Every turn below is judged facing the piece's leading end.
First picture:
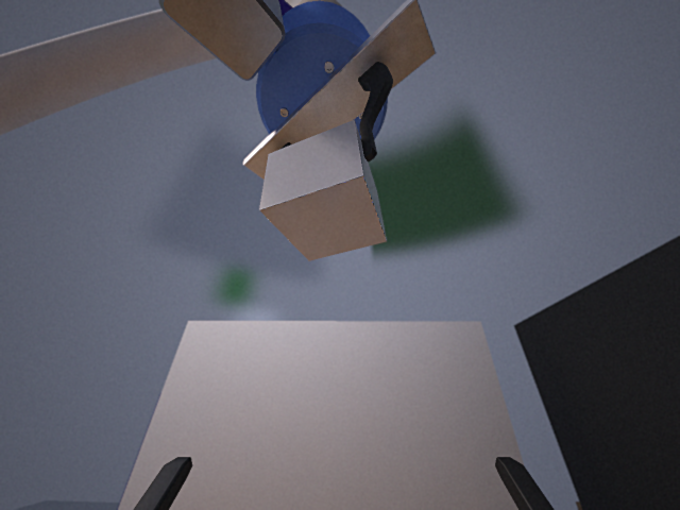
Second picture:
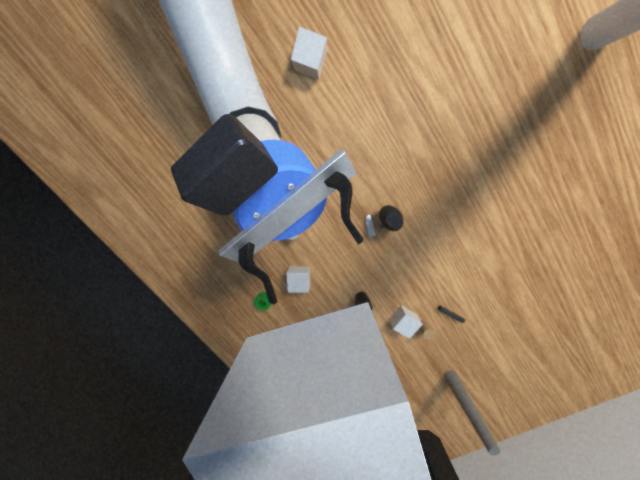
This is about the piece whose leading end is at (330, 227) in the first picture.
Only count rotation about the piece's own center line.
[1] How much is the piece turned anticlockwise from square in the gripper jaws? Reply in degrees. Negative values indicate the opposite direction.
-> -18.0
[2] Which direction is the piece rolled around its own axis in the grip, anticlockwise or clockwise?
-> clockwise
